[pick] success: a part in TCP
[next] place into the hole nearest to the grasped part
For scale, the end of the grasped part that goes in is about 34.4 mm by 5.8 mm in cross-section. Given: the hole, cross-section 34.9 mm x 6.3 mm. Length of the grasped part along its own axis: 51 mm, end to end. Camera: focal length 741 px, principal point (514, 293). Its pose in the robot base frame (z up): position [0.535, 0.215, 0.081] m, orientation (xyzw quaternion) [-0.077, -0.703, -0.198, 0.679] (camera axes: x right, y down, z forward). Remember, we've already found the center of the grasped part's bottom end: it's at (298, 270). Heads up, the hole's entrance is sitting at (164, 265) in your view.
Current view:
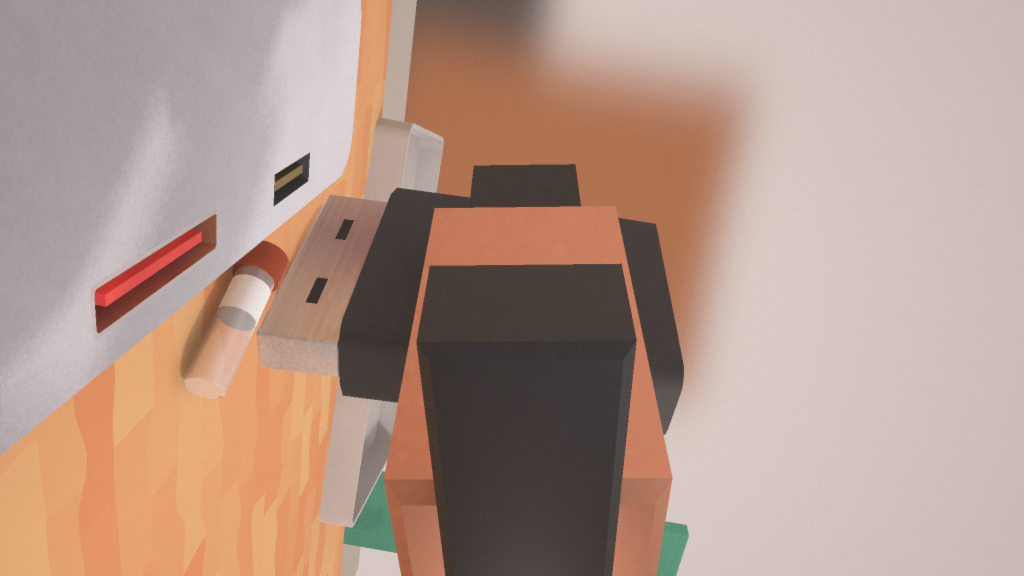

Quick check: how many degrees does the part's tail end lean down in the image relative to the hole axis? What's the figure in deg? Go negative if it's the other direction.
-3
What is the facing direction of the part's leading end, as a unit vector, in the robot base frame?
[0.05, 0.03, -1.00]
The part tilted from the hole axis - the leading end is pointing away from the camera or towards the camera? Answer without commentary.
Towards
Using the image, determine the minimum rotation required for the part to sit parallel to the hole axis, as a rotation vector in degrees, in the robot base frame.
[-2, 3, 0]
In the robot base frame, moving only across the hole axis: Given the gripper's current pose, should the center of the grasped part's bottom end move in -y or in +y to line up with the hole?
+y
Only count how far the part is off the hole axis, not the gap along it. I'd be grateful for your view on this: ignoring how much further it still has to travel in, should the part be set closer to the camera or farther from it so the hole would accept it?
farther
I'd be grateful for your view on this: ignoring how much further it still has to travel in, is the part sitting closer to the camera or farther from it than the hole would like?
closer
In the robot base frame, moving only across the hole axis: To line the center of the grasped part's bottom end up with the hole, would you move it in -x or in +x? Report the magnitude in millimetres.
-x, 4.7 mm
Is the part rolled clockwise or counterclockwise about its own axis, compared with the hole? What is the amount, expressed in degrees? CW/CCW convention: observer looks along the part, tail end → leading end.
Counterclockwise, 14°
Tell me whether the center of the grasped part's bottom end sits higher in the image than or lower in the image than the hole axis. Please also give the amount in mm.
Higher, 2.6 mm
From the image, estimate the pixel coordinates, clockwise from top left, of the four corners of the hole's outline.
(93, 290), (216, 212), (216, 247), (96, 335)
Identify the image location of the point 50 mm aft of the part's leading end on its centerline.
(651, 317)
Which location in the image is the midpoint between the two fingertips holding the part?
(525, 277)
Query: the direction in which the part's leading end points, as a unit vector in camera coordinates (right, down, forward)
[-0.99, -0.13, -0.03]
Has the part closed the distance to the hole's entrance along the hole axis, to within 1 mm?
No
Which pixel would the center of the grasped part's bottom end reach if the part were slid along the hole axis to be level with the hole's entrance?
(146, 243)
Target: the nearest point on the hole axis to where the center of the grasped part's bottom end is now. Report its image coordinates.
(307, 290)
